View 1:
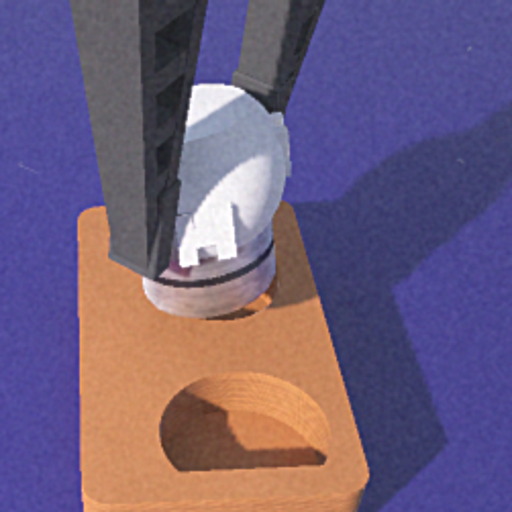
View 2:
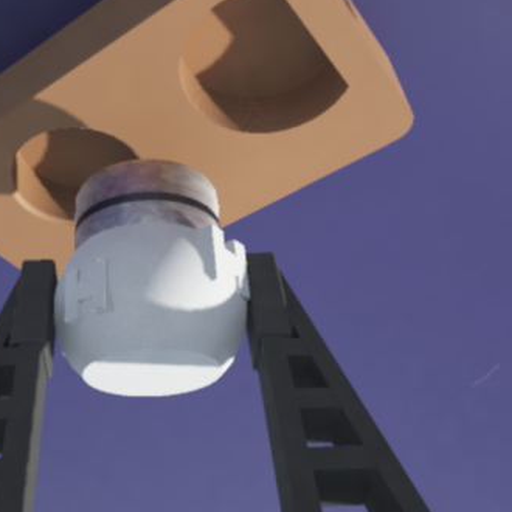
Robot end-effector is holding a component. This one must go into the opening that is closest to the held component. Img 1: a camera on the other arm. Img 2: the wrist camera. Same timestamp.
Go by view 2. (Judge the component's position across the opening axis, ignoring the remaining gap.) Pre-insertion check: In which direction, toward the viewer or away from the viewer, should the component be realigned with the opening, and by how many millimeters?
Away from the viewer, 7.2 mm
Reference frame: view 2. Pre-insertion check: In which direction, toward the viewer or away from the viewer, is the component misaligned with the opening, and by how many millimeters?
Toward the viewer, 7.2 mm
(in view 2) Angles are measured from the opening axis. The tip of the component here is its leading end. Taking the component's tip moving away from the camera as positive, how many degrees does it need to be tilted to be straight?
11°
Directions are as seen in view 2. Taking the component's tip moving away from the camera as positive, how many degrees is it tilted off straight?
-11°
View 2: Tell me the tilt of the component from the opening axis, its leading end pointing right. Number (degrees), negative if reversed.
-2
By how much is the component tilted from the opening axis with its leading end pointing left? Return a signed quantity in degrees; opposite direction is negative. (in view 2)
2
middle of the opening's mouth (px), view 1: (217, 278)
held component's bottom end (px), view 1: (209, 280)
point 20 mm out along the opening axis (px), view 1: (223, 203)
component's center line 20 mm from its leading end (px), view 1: (197, 194)
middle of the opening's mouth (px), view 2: (77, 180)
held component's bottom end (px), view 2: (146, 197)
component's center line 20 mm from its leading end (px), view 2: (149, 288)
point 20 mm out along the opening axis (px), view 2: (71, 250)
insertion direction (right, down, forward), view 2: [-0.02, -0.69, 0.72]
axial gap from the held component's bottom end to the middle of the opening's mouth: 11.7 mm
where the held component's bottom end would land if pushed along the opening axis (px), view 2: (145, 158)
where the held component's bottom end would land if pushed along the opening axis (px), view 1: (206, 322)
